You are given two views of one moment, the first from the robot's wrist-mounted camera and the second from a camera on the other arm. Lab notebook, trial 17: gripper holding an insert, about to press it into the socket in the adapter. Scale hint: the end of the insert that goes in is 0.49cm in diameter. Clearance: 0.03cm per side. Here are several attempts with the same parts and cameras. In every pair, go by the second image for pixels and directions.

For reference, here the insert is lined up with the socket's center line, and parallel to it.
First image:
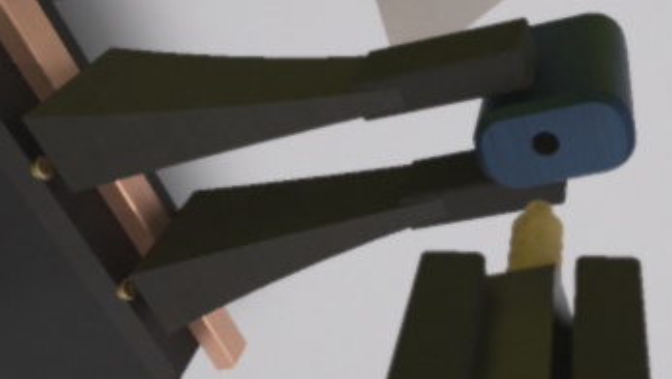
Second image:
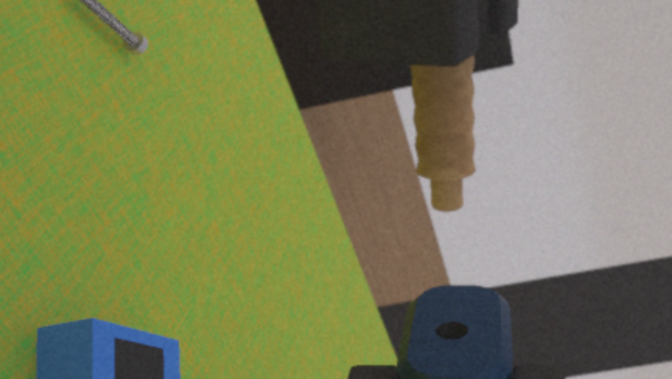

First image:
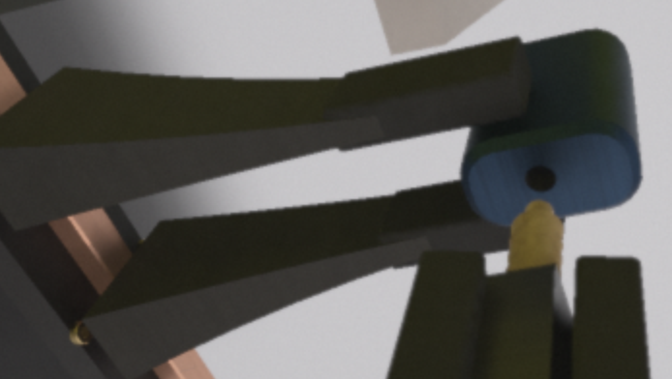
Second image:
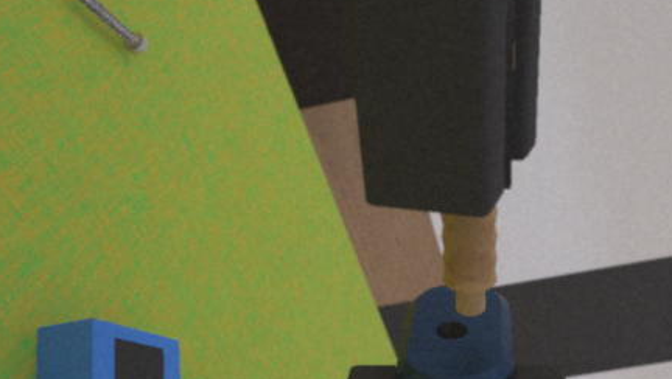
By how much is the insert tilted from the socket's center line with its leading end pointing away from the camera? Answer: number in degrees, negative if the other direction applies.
0
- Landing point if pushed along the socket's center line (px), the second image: (471, 333)

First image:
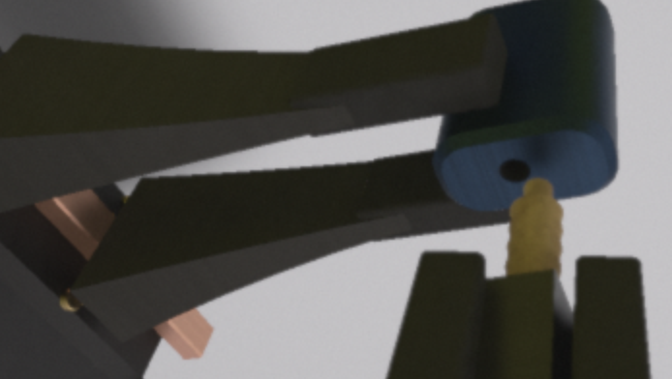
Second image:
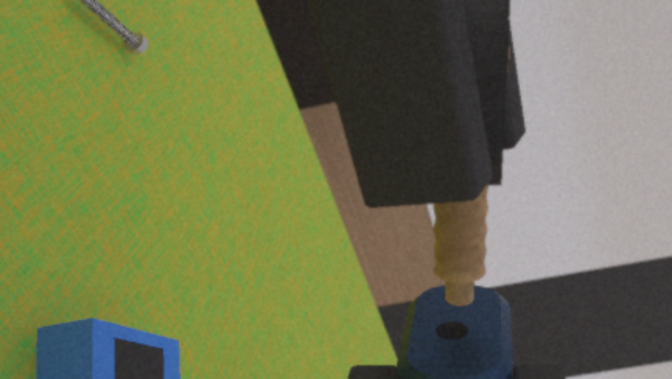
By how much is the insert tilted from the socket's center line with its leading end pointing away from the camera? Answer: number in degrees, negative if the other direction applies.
0
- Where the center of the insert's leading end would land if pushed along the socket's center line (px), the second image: (460, 317)
